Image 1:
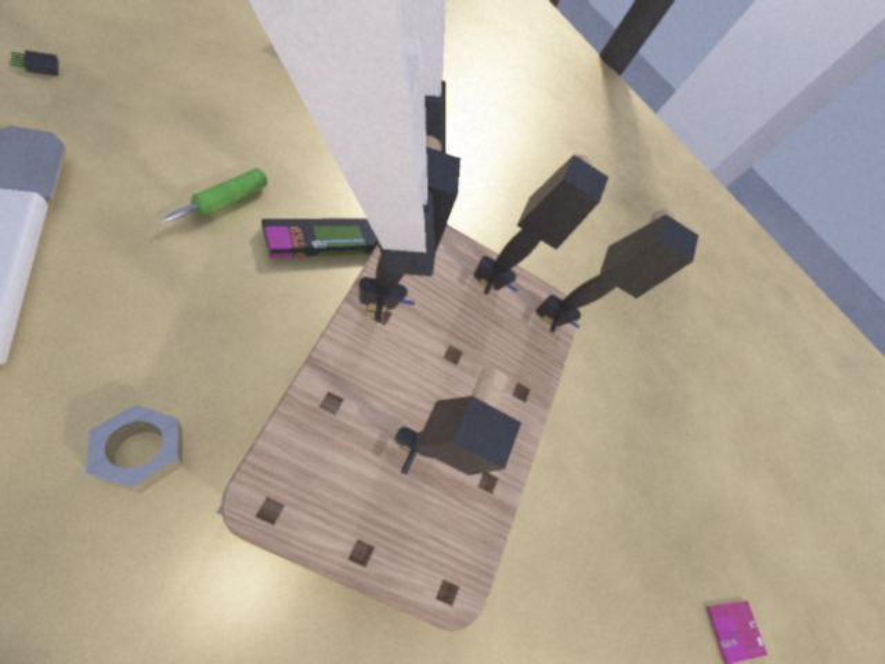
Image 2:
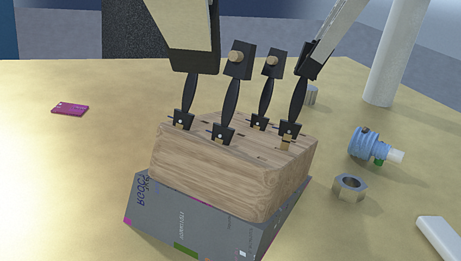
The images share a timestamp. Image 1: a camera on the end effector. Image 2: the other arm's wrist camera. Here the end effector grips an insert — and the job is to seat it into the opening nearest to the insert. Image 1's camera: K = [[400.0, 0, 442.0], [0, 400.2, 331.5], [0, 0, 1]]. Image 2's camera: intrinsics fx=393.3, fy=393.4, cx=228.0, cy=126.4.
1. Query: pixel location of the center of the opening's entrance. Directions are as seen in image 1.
(381, 315)

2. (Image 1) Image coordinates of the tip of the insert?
(373, 311)

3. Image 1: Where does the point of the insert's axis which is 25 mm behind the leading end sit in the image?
(385, 282)

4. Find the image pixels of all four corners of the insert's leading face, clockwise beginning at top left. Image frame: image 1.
(367, 303), (382, 306), (380, 320), (364, 317)

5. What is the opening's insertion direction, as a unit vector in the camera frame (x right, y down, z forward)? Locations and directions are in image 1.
[-0.29, 0.29, 0.91]

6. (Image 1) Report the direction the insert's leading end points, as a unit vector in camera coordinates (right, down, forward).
[-0.31, 0.33, 0.89]

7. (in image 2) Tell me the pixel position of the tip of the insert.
(283, 149)

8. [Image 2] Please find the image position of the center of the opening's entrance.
(279, 148)

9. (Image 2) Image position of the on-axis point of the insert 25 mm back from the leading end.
(292, 117)

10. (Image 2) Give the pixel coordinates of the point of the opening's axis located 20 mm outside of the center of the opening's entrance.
(286, 123)

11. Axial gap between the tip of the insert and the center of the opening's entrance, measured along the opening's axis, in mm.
1 mm

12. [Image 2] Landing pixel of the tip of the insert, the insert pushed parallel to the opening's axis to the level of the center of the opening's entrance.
(283, 150)

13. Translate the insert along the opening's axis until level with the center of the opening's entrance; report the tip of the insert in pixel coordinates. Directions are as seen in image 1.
(373, 312)

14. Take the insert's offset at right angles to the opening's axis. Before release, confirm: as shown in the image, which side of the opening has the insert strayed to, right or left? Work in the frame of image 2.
Right

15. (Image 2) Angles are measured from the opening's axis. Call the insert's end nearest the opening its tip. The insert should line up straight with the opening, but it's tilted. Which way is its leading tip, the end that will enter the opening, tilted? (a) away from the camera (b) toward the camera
a

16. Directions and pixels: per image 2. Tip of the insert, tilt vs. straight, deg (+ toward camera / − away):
-3°

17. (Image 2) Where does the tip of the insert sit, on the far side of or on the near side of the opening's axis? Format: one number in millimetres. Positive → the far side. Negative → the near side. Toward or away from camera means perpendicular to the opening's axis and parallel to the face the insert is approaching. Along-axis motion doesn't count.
0

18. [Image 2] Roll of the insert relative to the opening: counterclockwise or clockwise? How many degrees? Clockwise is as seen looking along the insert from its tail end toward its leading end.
19° counterclockwise

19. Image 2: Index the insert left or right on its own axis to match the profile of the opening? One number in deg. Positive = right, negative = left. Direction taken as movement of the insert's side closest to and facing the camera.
-19
